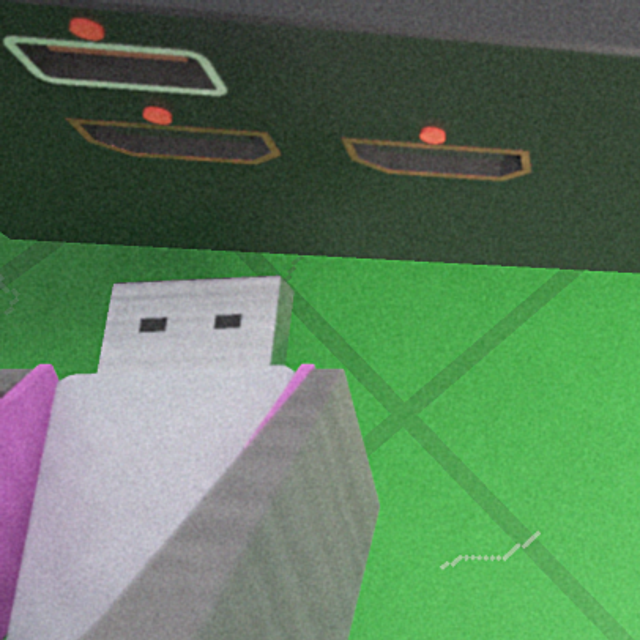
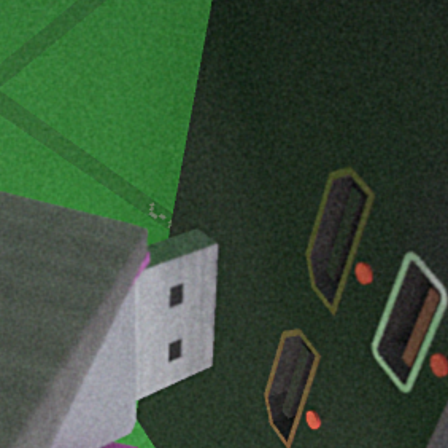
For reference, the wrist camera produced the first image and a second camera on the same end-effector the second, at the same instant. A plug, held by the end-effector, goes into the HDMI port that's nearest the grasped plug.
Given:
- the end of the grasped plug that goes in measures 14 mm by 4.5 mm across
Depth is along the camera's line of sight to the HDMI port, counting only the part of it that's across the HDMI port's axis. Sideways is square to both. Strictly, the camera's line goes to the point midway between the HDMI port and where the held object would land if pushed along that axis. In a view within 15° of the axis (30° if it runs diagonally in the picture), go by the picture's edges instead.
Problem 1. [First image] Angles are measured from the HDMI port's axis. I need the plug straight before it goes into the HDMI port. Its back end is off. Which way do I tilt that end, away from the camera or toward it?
Away from the camera.
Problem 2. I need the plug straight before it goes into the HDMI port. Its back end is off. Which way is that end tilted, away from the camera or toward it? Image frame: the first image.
Toward the camera.
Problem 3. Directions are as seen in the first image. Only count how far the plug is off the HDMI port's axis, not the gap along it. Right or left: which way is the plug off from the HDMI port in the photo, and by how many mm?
Right, 3.4 mm
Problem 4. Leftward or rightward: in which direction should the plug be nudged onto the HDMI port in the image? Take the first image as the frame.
Leftward
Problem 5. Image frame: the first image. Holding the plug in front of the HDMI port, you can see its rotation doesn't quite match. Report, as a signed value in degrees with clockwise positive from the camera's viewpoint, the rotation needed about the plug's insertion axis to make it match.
+9 degrees
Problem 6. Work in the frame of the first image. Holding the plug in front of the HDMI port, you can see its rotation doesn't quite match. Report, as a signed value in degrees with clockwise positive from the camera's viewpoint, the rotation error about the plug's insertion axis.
-9 degrees
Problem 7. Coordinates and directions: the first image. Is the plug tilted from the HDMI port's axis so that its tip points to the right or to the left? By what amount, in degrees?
Right, 2°
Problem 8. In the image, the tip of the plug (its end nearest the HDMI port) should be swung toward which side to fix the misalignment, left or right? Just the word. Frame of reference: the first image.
left
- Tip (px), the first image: (210, 289)
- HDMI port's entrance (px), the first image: (182, 143)
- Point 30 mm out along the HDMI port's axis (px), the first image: (142, 478)
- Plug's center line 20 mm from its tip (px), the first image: (178, 513)
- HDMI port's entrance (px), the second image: (335, 236)
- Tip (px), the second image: (201, 293)
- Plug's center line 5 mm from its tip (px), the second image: (152, 313)
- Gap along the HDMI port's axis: 1.35 cm
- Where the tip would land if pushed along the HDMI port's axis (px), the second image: (327, 264)
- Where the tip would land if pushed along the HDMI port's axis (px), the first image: (226, 145)
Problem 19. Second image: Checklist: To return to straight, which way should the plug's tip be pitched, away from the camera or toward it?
The tip should be pitched 5° toward the camera.
